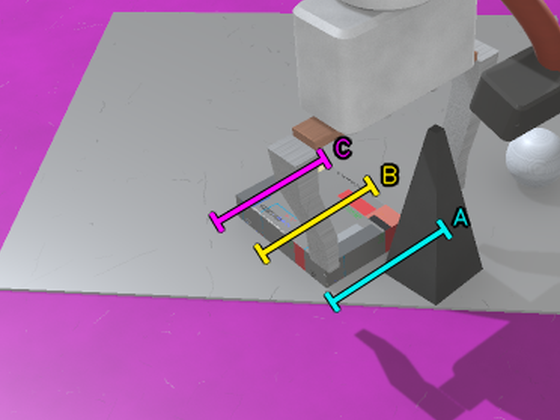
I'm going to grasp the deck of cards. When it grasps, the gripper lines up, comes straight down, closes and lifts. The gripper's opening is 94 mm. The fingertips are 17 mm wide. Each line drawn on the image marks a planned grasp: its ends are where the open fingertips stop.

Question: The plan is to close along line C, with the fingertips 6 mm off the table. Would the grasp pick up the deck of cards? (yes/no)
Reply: yes
